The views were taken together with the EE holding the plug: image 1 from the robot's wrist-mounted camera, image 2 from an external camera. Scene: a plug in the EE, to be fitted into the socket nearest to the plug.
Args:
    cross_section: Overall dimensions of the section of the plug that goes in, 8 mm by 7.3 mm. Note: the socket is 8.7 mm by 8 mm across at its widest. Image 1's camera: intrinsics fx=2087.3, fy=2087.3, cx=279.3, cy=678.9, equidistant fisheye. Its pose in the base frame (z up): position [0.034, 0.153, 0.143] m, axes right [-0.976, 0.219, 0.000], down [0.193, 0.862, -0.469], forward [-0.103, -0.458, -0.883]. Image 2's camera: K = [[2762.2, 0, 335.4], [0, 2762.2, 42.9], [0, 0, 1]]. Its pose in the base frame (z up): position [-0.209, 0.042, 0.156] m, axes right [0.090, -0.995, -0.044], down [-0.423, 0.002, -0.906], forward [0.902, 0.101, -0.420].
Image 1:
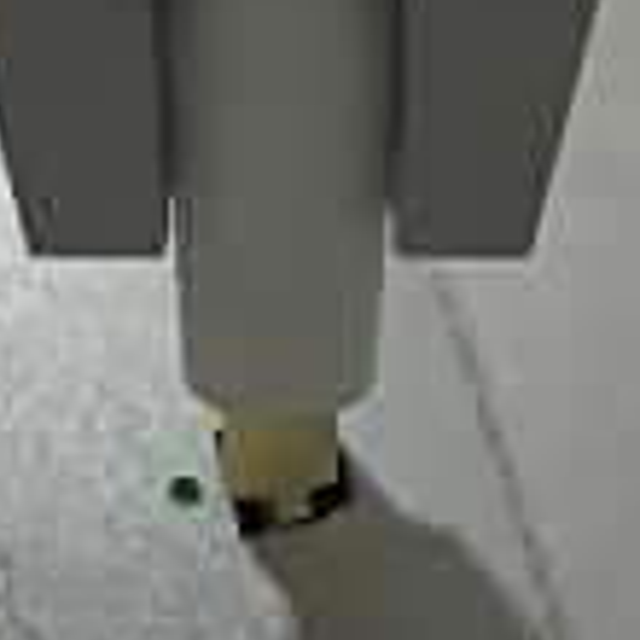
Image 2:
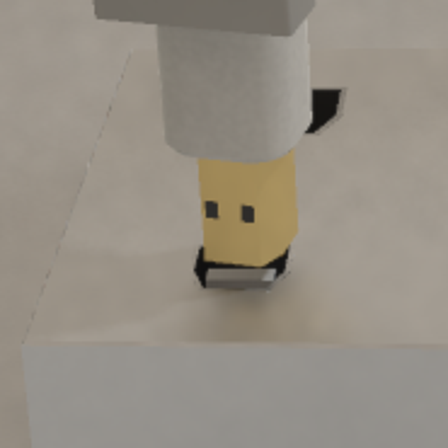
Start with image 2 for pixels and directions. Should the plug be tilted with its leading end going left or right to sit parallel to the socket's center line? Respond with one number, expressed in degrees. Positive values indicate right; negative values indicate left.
0
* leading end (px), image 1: [279, 447]
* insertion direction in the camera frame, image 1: [0.00, 0.47, 0.88]
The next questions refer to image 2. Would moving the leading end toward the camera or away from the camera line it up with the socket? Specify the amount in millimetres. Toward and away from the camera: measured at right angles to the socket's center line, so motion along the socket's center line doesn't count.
toward, 0.1 mm
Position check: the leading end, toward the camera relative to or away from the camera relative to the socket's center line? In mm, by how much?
away, 0.1 mm
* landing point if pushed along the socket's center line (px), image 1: [279, 465]
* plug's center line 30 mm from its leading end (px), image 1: [279, 136]
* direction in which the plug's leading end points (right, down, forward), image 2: [0.04, 0.91, 0.42]
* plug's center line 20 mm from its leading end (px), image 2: [233, 55]
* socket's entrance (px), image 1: [285, 472]
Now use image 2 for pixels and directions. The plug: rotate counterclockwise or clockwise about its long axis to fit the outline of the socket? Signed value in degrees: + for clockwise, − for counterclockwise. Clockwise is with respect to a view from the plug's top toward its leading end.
-13
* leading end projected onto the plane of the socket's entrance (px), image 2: [247, 265]
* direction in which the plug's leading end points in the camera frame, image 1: [0.00, 0.47, 0.88]
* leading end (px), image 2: [246, 247]
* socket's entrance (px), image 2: [240, 267]
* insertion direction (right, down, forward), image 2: [0.04, 0.91, 0.42]
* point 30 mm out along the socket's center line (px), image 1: [286, 169]
